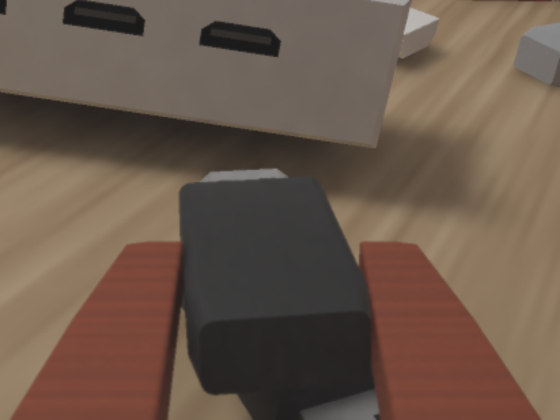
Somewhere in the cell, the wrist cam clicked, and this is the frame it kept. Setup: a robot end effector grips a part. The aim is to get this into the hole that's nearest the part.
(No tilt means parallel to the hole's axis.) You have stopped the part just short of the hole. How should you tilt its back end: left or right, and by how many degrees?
Left, 6°

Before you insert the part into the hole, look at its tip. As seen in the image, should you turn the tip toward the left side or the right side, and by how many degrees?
The right side, 6 degrees

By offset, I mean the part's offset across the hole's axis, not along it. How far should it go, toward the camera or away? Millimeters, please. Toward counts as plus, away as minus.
+8 mm

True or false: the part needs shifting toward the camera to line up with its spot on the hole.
True

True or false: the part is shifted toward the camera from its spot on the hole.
False

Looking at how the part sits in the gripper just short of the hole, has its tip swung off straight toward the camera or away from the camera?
Its tip has swung 9° away from the camera.

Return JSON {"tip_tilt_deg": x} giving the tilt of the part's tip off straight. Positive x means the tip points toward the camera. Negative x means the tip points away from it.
{"tip_tilt_deg": -9}

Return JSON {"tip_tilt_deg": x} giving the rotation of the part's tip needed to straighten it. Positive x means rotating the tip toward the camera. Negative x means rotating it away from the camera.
{"tip_tilt_deg": 9}

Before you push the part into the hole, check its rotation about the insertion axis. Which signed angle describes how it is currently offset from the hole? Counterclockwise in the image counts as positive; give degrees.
+10°

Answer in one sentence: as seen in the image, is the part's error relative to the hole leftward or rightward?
Its error is rightward.

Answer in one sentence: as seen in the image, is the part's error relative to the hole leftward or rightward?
Its error is rightward.

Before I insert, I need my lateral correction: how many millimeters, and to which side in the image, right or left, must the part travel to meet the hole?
1 mm, left
